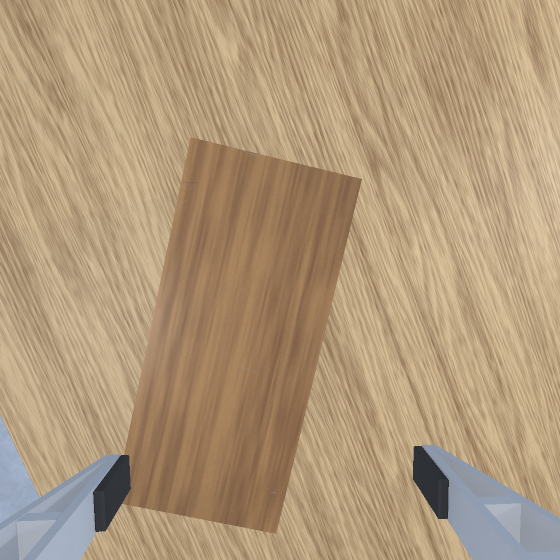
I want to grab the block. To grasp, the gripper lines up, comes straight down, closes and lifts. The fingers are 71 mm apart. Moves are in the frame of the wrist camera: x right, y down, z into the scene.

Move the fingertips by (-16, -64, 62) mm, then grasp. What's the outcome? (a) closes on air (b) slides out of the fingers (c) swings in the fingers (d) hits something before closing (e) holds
d

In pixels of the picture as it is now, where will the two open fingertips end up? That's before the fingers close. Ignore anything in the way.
(154, 241) and (319, 239)
